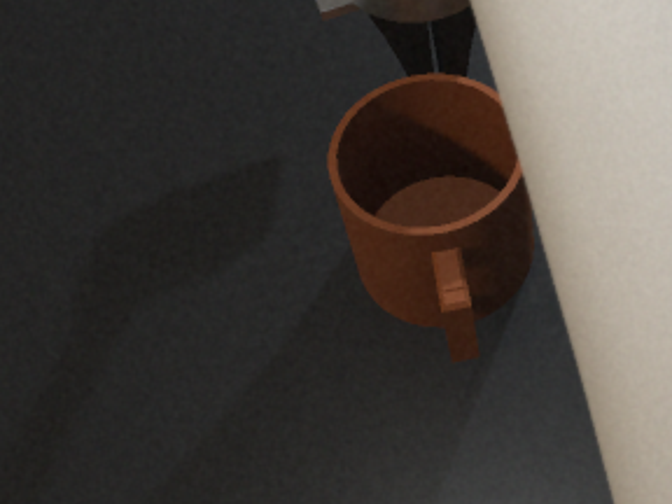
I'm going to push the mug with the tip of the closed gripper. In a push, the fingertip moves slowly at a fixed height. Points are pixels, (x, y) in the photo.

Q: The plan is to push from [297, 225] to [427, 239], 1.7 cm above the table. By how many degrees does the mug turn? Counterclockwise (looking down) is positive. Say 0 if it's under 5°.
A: 0
